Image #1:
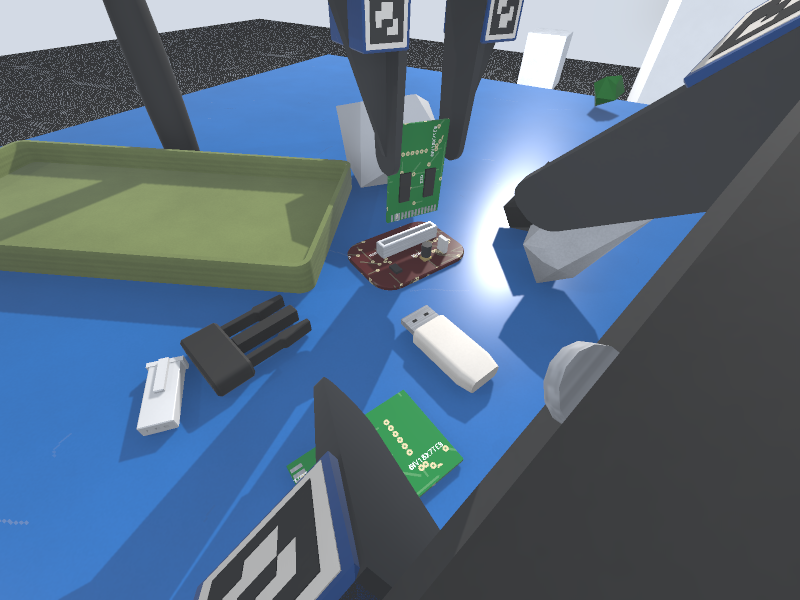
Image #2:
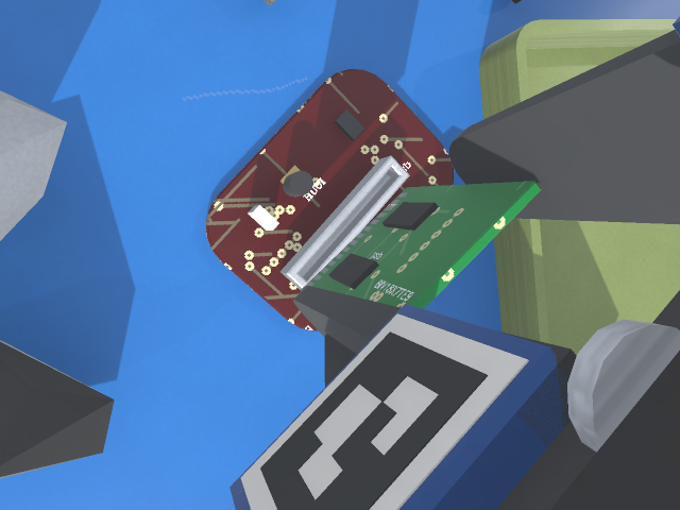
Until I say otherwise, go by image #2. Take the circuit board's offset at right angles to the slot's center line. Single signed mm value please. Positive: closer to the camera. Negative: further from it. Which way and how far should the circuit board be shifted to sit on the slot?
-1.3
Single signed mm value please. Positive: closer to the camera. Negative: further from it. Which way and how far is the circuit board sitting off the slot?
1.3
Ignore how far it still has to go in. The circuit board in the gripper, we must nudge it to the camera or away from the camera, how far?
Away from the camera, 1.3 mm.
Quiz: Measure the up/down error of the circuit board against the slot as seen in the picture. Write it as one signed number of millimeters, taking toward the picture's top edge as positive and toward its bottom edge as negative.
-3.7 mm
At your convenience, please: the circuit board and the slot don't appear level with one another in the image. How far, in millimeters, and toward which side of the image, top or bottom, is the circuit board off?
Toward the bottom, 3.7 mm
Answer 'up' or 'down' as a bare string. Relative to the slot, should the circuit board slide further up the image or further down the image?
up
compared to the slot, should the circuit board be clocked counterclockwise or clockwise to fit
counterclockwise
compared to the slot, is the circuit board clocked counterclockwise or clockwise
clockwise
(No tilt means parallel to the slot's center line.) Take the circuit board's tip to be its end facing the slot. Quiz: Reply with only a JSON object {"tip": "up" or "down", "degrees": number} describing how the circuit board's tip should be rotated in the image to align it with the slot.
{"tip": "down", "degrees": 3.0}
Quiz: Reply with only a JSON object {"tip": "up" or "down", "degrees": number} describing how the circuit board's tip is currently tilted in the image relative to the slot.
{"tip": "up", "degrees": 3.0}
